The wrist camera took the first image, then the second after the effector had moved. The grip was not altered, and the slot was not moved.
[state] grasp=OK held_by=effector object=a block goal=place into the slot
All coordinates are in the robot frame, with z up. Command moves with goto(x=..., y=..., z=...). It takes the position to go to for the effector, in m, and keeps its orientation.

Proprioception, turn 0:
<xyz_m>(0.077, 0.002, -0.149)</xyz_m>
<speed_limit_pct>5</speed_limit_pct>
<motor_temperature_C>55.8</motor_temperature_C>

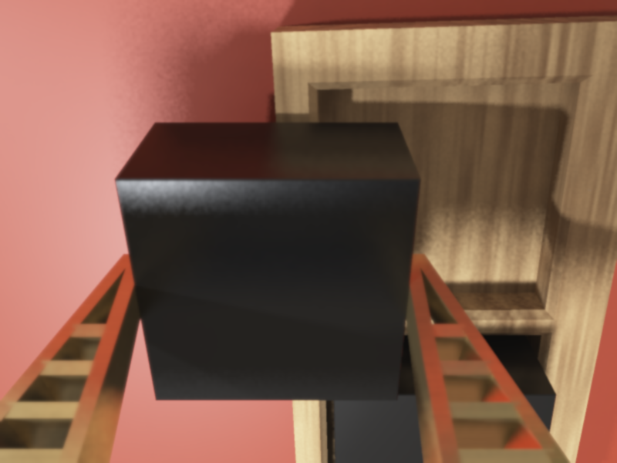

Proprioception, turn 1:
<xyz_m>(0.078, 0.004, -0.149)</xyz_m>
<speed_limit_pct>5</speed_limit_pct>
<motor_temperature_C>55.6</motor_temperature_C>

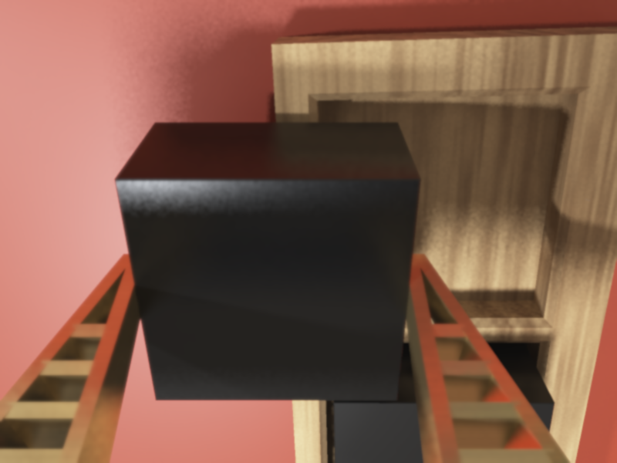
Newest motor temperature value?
55.6 C

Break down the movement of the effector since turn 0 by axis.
(0.001, 0.002, 0.000)
